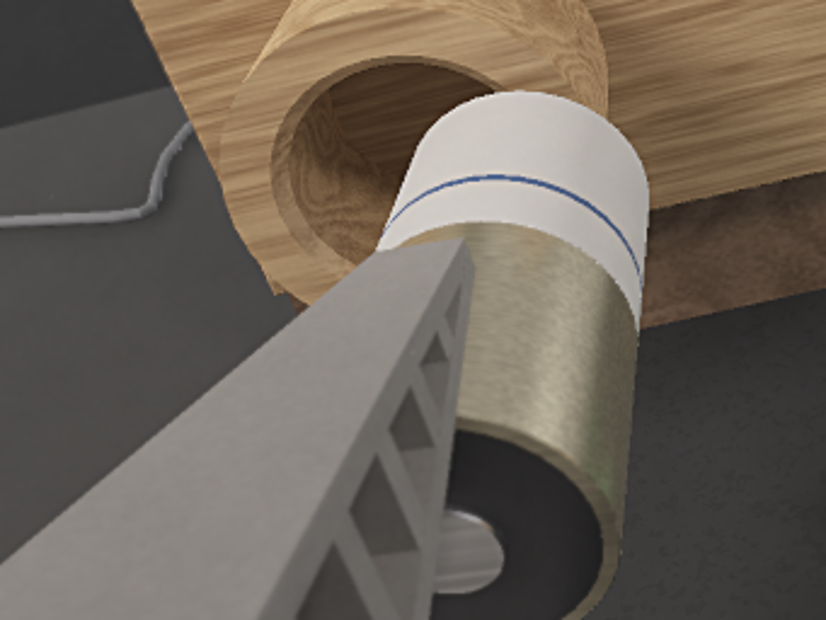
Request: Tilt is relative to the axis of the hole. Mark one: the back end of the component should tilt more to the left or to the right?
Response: right
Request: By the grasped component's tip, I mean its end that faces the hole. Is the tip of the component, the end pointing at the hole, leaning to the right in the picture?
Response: Yes
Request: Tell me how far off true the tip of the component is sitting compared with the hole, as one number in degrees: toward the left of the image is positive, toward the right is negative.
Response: -4°
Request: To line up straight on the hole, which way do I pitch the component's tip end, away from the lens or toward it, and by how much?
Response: Away from the lens, 3°
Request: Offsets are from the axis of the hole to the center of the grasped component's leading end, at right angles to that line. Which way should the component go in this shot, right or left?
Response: It should go left.
